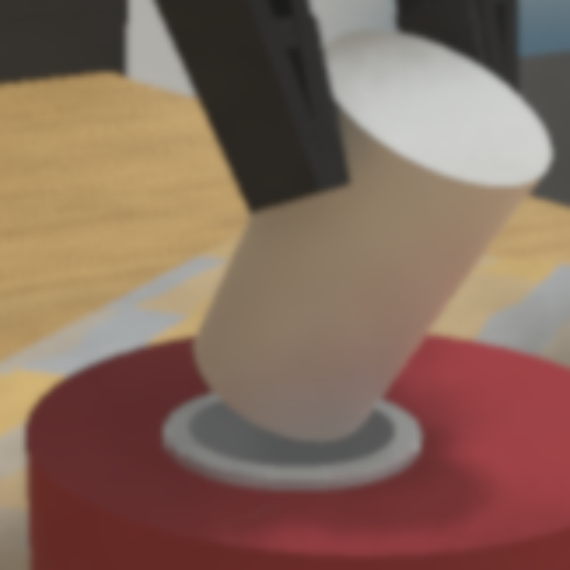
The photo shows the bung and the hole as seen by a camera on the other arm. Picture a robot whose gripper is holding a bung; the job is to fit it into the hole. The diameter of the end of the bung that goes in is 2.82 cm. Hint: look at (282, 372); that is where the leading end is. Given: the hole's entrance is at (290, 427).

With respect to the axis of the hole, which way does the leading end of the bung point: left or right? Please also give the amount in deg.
left, 22°
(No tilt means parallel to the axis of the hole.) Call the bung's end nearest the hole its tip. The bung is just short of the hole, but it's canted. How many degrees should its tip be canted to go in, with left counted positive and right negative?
-22°
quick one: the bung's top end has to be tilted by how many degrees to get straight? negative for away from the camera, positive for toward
-18°
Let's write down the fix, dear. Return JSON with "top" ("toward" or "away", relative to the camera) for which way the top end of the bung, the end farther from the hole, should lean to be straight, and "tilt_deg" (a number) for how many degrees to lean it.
{"top": "away", "tilt_deg": 18}
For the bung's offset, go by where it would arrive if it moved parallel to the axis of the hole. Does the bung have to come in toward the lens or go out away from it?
in
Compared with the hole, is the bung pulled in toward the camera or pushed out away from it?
Pushed out
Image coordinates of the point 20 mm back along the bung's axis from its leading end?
(348, 258)
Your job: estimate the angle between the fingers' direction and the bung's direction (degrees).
49°
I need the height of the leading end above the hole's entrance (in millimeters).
6.6 mm
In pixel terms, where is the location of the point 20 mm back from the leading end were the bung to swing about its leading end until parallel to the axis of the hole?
(291, 228)
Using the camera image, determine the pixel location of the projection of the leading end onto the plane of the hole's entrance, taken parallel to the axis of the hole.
(279, 417)
